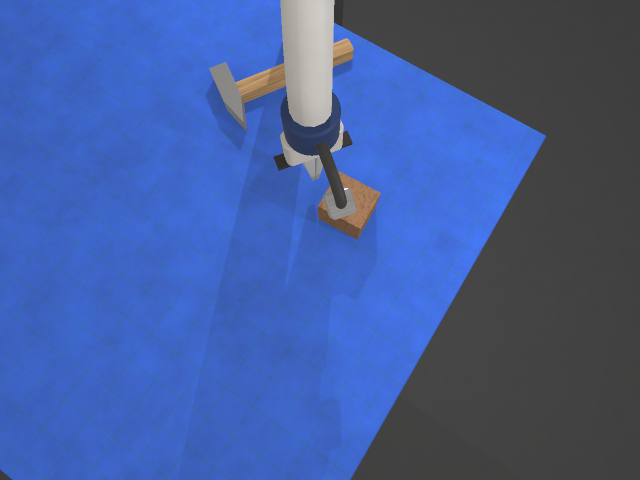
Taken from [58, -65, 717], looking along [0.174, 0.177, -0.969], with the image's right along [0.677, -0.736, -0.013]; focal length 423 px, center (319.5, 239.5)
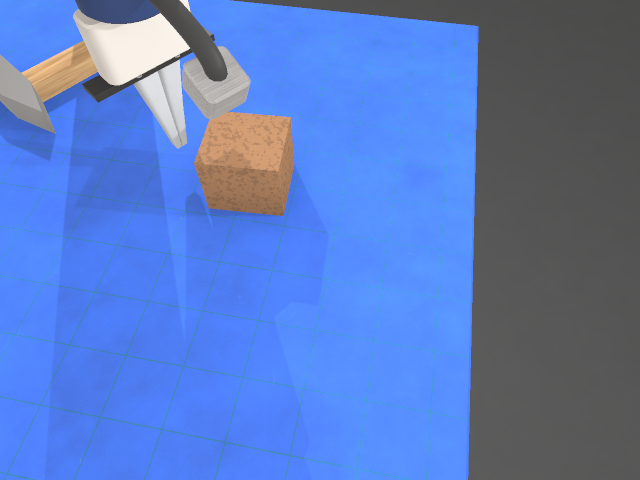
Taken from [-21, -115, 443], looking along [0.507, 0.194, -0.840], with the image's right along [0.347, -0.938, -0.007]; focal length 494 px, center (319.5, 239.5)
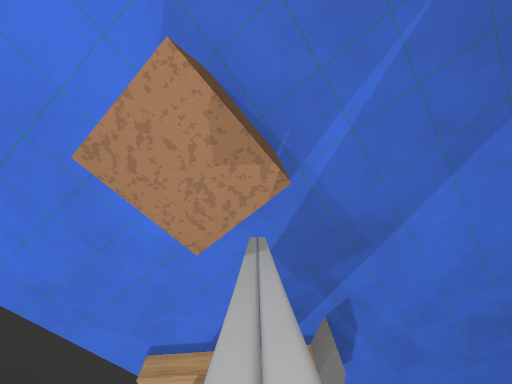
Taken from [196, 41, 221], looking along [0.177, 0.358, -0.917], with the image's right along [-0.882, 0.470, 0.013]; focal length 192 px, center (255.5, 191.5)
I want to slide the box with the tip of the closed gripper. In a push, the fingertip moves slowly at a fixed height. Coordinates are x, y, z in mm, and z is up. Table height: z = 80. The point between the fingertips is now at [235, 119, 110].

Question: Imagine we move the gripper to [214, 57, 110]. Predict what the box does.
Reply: It slides, and turns counterclockwise by about 25° (seen from above).

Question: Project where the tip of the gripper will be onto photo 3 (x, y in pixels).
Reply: [239, 150]

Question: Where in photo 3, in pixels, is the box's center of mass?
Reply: [202, 154]
